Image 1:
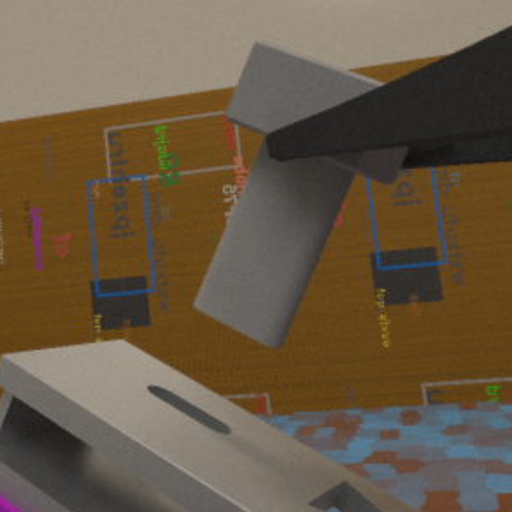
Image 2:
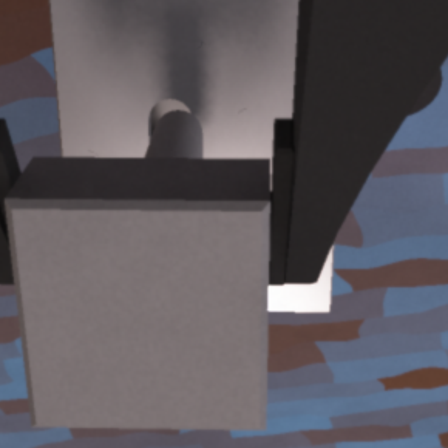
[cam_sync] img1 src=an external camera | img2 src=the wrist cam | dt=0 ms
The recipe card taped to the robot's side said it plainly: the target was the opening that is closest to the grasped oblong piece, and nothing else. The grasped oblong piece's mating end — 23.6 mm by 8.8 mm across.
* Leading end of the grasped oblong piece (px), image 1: [236, 326]
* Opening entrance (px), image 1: [188, 409]
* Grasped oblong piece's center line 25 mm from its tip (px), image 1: [277, 230]
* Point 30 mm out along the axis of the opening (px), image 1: [234, 297]
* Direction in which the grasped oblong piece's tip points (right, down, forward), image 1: [-0.38, 0.92, 0.07]
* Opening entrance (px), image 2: [171, 158]
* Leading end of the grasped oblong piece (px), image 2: [179, 174]
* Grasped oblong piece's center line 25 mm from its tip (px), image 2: [168, 221]
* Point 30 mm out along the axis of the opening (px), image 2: [162, 205]
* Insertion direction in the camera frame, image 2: [0.00, -0.51, 0.86]
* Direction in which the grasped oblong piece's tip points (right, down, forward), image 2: [0.03, -0.51, 0.86]
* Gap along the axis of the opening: 24.7 mm
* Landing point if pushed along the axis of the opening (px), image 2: [185, 138]
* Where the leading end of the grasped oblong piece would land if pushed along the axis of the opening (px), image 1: [197, 419]
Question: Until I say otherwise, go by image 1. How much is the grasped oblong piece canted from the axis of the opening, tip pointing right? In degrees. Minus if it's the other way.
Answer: 0
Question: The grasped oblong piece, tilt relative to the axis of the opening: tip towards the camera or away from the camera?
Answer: Towards
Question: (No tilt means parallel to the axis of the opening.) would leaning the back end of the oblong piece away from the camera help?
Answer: no
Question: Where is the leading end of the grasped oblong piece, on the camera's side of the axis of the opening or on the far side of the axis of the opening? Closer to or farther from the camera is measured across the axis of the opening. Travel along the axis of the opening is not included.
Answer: Camera's side
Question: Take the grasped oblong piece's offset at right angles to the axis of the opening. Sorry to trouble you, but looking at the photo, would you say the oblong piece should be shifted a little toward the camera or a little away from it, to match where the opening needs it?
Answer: away
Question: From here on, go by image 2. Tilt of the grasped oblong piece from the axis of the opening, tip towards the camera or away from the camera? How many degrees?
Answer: 0°
